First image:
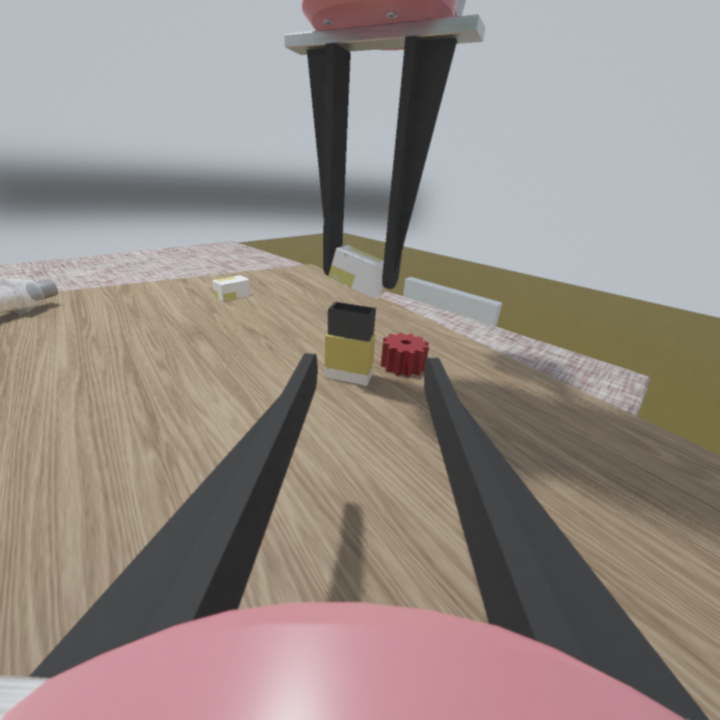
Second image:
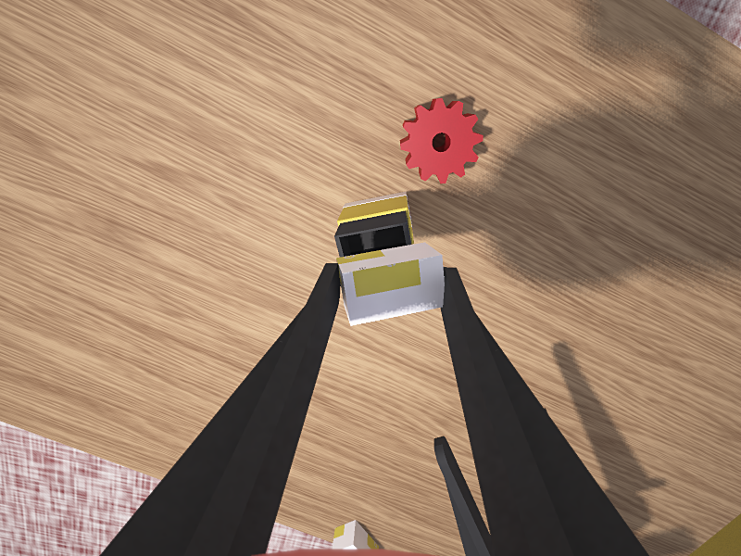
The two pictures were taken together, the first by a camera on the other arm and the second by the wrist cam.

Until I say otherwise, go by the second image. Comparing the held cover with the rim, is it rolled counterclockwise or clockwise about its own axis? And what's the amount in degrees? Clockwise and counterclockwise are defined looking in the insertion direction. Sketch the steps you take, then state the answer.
Across its leading end, its midline runs from [340, 281] to [426, 265]
Matched to the rim, that would run from [340, 285] to [426, 262]
So it's rolled about 5° clockwise
Final answer: clockwise, 5°
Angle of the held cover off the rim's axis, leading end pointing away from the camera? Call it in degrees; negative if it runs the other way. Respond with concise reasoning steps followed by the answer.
Leading end at [384, 273]
20 mm back along its center line: [395, 290]
If it were straight, that would be at [382, 295]
The difference has a component of 5.6 px toward the camera
At about 2.52 px/mm, that's 5.6 / 2.52 = 2.2 mm
Its tail end leans asin(2.2 / 20) = 6° that way, so its leading end points away from the camera
Final answer: +6
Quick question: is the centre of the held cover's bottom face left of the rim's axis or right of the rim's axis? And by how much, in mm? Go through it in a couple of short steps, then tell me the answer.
Leading end at [384, 273], rim at [373, 246]
Gap along the axis ≈ 19.1 mm
Pushed straight on, it lands at [385, 257]
Its miss has a component of 12.4 px right
Scale that way ≈ 2.24 px/mm
Offset = 12.4 / 2.24 = 5.5 mm
Final answer: right, 5.5 mm
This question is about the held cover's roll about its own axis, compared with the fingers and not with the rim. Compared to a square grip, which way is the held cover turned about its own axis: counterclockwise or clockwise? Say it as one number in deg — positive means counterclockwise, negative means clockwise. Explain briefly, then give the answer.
Across its leading end, its midline runs from [340, 281] to [426, 265]
Square in the fingers, that would run from [339, 275] to [427, 272]
So it's rolled about 9° counterclockwise
Final answer: +9
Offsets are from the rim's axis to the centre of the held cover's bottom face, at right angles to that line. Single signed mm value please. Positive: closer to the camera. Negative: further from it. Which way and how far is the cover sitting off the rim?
-4.4
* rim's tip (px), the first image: [352, 308]
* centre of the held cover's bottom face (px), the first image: [357, 285]
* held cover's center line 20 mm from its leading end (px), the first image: [366, 257]
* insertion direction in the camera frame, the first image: [-0.06, 0.88, 0.48]
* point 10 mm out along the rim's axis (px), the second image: [372, 254]
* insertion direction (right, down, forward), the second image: [0.04, -0.38, 0.92]
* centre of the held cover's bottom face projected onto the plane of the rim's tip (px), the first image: [355, 311]
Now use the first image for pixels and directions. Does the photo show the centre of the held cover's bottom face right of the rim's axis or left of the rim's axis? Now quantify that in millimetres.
right, 2.3 mm
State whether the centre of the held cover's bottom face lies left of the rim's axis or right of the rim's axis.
right
